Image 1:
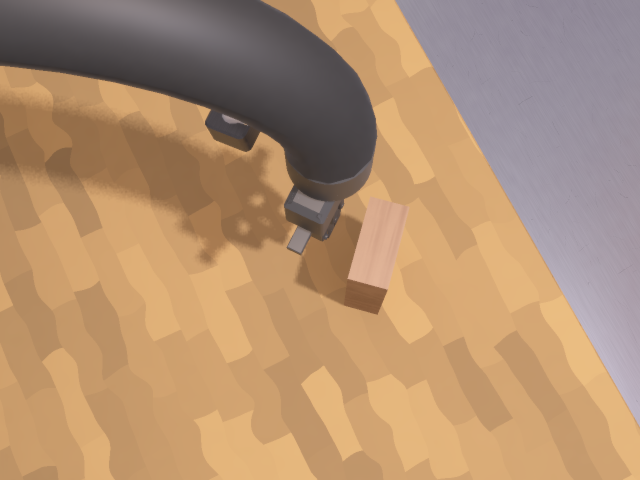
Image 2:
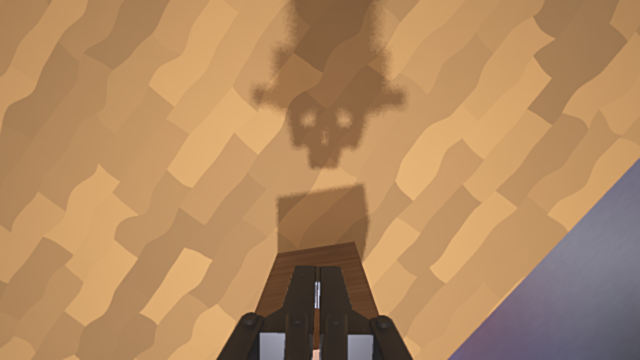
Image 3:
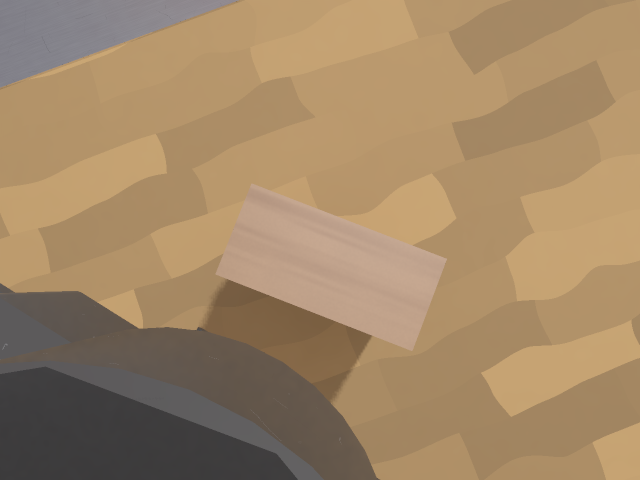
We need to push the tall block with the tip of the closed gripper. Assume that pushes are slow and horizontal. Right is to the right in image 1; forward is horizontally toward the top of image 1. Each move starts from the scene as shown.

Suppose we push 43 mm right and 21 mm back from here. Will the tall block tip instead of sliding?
Yes

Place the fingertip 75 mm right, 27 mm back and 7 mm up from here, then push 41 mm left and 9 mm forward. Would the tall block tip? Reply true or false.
true
